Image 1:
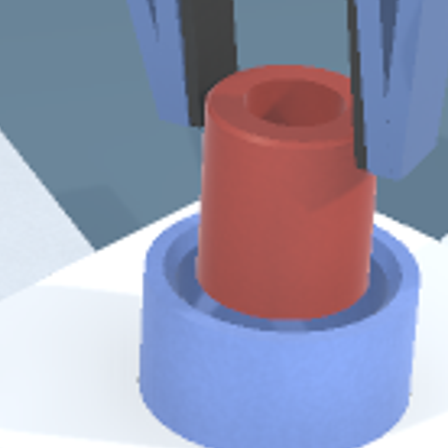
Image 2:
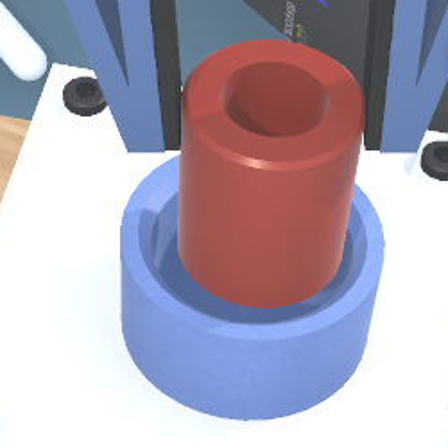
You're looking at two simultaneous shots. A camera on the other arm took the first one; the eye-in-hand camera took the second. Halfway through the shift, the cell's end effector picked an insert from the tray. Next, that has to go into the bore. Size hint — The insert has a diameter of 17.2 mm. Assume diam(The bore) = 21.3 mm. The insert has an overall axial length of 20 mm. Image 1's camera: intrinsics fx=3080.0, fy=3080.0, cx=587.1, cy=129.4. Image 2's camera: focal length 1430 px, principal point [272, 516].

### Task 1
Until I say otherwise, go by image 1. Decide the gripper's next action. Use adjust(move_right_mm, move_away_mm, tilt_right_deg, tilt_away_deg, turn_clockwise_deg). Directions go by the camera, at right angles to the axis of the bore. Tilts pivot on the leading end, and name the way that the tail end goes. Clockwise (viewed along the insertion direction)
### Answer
adjust(0.0, 1.4, 0, 0, 0)
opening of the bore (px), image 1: [283, 269]
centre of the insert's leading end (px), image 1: [282, 275]
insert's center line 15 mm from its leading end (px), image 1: [291, 143]
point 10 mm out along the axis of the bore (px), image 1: [289, 182]
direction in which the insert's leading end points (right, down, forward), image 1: [-0.10, 0.88, 0.46]
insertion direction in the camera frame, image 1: [-0.11, 0.88, 0.46]
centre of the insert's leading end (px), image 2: [260, 243]
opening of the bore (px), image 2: [253, 235]
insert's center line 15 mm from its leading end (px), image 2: [271, 135]
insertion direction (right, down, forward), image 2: [-0.08, 0.52, 0.85]
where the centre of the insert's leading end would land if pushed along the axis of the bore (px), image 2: [259, 245]
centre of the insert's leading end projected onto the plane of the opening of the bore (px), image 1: [282, 276]
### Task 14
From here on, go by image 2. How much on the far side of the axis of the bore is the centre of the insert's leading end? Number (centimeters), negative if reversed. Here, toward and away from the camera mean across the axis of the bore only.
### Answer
-0.12
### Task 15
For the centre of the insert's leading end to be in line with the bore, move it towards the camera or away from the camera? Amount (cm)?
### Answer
away, 0.12 cm
